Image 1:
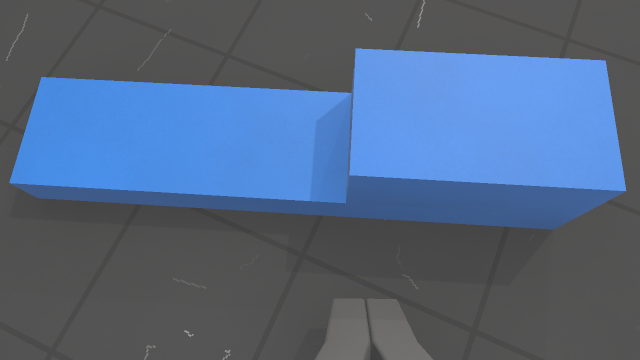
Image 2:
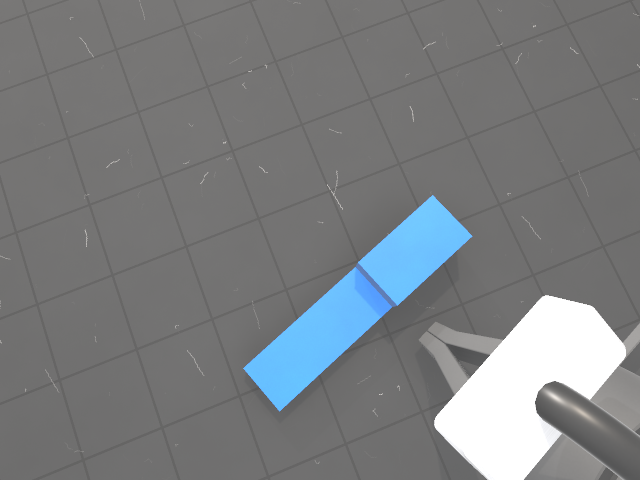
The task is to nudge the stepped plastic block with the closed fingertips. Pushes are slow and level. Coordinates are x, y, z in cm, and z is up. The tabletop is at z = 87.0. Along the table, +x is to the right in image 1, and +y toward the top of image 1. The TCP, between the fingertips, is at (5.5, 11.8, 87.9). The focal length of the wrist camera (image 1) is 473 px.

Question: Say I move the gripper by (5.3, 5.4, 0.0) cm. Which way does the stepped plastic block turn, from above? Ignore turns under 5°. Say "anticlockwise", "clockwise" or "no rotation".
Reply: anticlockwise

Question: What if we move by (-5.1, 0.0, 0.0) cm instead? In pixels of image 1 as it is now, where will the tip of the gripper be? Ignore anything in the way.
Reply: (173, 331)

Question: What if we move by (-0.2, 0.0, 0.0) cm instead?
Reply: (358, 331)

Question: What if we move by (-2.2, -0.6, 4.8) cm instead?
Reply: (258, 357)
